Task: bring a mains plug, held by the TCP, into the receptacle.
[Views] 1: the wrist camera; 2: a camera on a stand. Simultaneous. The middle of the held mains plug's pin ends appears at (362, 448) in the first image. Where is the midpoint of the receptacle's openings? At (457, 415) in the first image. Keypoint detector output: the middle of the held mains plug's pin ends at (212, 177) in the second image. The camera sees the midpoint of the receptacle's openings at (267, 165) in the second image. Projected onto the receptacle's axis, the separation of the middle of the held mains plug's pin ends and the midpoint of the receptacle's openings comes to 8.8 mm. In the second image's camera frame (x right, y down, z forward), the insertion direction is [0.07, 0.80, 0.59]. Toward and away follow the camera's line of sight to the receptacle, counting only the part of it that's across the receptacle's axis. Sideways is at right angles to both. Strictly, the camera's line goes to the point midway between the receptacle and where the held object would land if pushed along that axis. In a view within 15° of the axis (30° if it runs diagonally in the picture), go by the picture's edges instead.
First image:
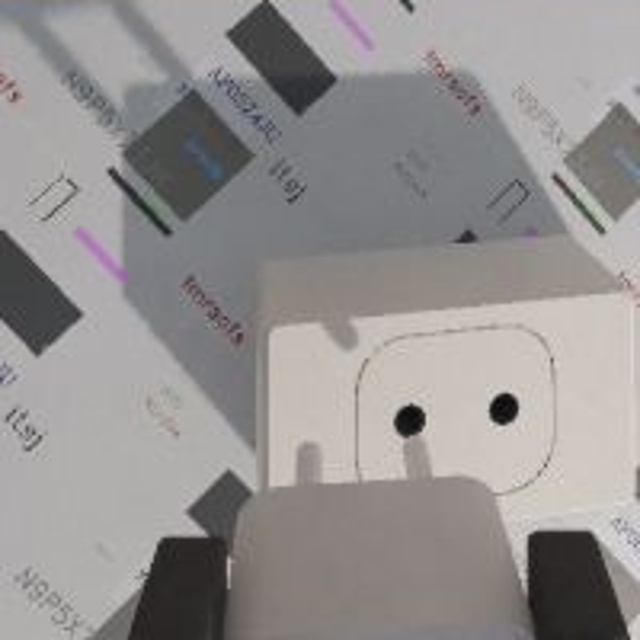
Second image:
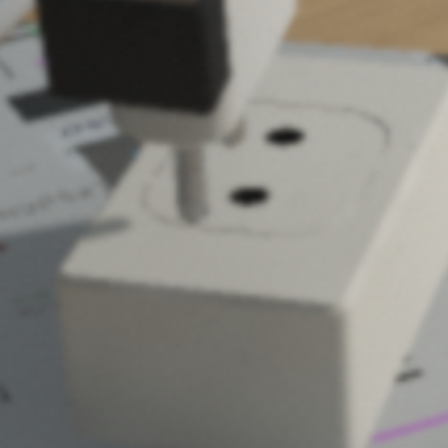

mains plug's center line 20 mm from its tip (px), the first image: (369, 536)
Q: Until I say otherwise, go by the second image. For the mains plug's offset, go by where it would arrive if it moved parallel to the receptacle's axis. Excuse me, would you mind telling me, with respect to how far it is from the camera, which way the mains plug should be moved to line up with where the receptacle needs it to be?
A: Farther from the camera
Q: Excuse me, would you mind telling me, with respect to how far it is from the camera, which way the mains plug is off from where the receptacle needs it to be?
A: Too near the camera
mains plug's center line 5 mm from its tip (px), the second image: (211, 148)
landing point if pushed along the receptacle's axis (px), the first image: (354, 418)
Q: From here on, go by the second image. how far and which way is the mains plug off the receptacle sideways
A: 8 mm left
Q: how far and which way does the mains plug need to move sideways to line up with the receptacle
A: 8 mm right
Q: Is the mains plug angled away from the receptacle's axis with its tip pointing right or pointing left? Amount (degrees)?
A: 0.4° left
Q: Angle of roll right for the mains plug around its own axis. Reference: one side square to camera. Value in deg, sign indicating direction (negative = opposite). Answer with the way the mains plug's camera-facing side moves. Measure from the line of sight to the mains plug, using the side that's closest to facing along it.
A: -18.8
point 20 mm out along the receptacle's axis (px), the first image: (490, 484)
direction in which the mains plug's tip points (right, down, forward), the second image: [0.06, 0.72, 0.69]
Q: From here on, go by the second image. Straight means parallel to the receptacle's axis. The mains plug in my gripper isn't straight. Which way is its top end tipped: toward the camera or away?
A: Toward the camera.
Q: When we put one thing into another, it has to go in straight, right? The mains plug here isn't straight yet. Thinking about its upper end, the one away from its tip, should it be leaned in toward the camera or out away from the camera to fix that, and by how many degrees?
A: Out away from the camera, 7.0 degrees.
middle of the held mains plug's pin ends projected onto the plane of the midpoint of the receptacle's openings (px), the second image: (216, 230)
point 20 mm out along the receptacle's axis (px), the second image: (260, 44)
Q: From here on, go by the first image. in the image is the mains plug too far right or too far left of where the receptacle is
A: too far left
